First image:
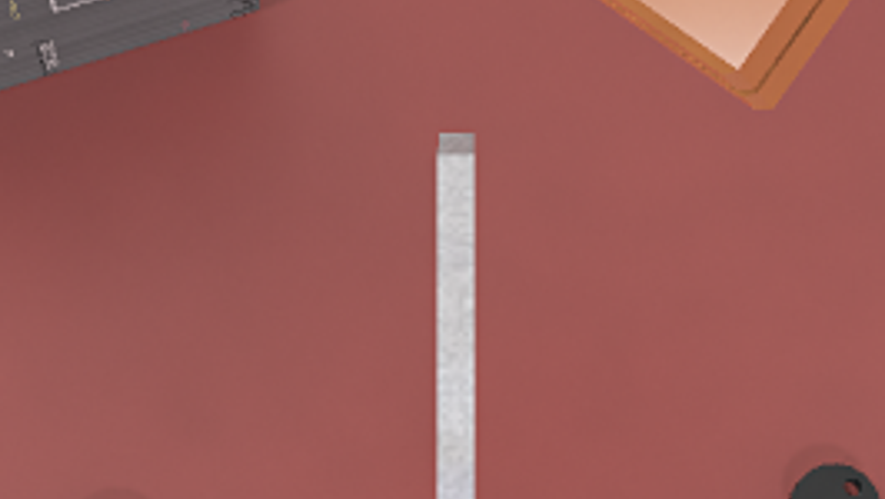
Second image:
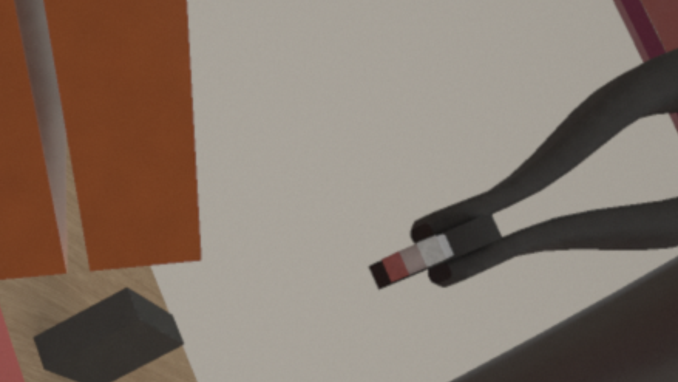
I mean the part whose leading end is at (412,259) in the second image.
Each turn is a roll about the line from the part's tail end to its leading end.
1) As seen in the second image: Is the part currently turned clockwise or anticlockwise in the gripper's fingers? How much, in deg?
0.0°
